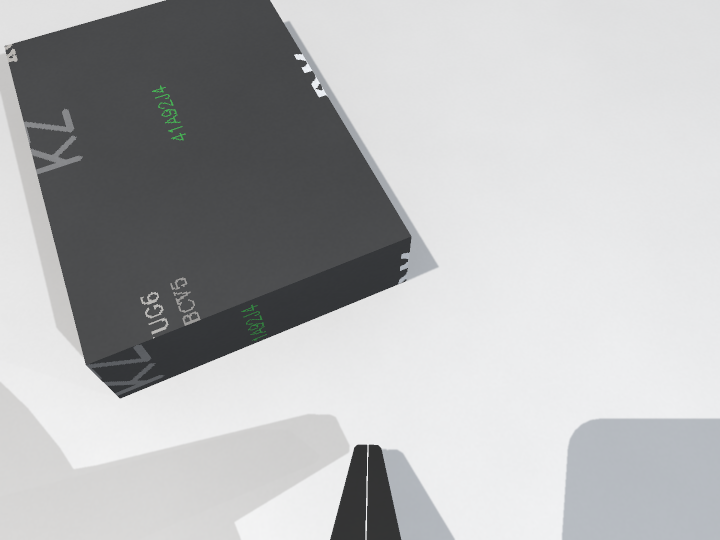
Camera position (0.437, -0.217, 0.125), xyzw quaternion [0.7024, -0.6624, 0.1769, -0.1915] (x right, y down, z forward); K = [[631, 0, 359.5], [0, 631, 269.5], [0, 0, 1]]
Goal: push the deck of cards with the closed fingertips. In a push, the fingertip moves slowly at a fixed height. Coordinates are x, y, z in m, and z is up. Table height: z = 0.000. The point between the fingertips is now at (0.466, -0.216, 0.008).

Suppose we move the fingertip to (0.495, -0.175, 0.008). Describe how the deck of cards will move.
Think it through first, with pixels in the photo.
The push goes from (367, 455) to (180, 304).
In the photo, it goes mostly left.
The center of mass is at (196, 158).
The push's line passes below the center of mass.
Pushing left, below the center of mass, turns it clockwise.
Answer: It slides, and turns clockwise by about 10° (seen from above).

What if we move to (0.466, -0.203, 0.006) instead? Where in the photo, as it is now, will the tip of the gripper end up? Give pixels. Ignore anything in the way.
(301, 453)

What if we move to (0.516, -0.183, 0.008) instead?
(234, 222)

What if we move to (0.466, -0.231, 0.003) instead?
(447, 467)
